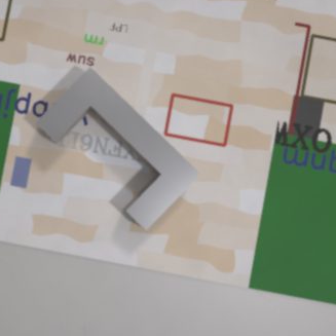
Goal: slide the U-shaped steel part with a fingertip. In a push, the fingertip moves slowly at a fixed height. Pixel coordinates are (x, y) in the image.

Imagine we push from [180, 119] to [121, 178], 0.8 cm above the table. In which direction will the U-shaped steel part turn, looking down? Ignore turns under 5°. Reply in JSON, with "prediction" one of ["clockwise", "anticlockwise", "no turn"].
{"prediction": "clockwise"}
